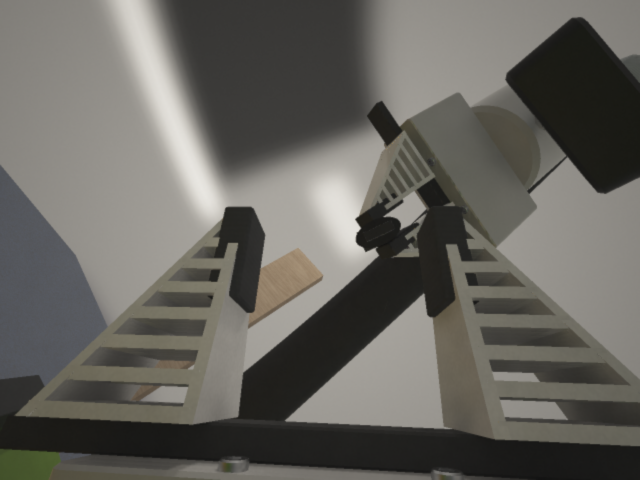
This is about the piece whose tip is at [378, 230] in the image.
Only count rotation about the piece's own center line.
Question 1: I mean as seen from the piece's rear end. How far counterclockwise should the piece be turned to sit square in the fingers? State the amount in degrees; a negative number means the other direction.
-9

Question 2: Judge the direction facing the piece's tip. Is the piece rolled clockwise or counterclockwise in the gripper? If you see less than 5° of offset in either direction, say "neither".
Clockwise
